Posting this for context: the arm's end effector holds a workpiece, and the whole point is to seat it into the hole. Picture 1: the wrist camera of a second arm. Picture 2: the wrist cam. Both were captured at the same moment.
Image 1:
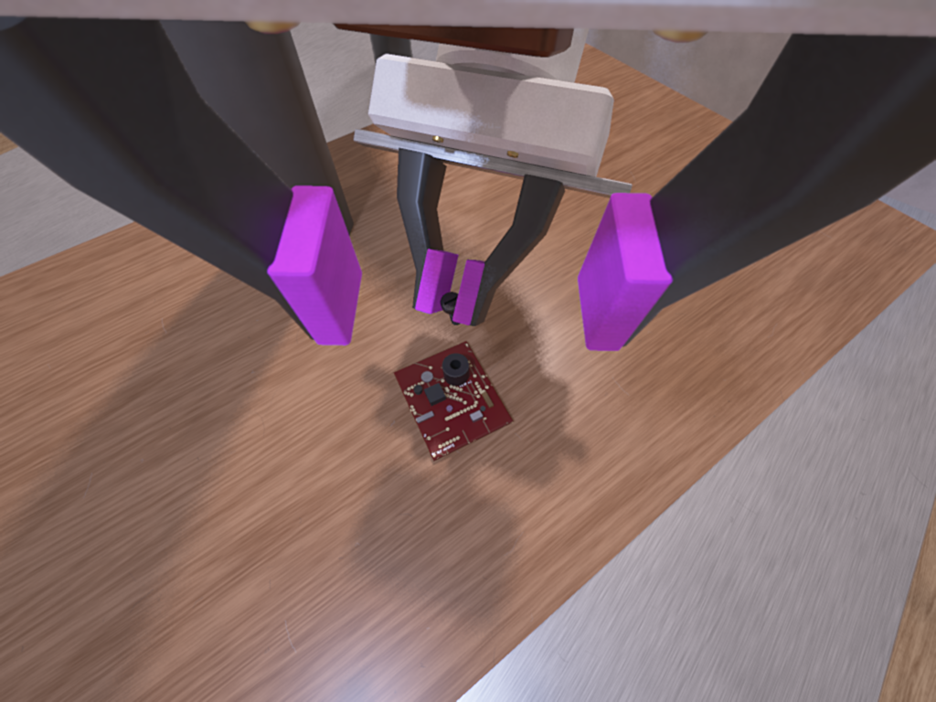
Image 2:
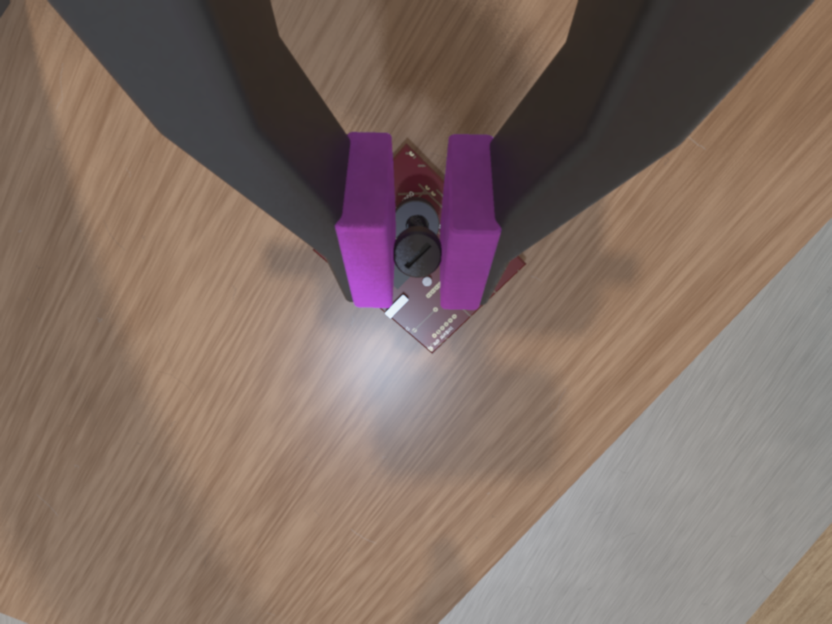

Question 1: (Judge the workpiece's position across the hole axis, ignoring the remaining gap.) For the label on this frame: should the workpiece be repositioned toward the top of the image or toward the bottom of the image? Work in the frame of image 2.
Bottom

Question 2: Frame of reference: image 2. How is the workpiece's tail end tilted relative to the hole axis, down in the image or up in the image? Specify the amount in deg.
9 degrees down

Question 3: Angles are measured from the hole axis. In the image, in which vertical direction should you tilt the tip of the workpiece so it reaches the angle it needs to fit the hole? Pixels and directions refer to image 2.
Down
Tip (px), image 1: (456, 320)
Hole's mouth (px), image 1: (455, 364)
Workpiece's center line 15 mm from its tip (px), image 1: (452, 308)
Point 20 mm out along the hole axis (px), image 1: (453, 348)
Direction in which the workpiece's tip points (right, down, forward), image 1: [0.10, 0.38, 0.92]
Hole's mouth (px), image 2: (415, 225)
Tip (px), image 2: (418, 224)
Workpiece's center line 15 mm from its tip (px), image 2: (417, 244)
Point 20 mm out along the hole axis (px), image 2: (416, 235)
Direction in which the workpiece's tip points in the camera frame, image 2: [0.01, -0.48, 0.88]
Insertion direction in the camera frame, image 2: [-0.01, -0.34, 0.94]
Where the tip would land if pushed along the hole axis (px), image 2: (416, 206)
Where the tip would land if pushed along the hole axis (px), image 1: (459, 356)
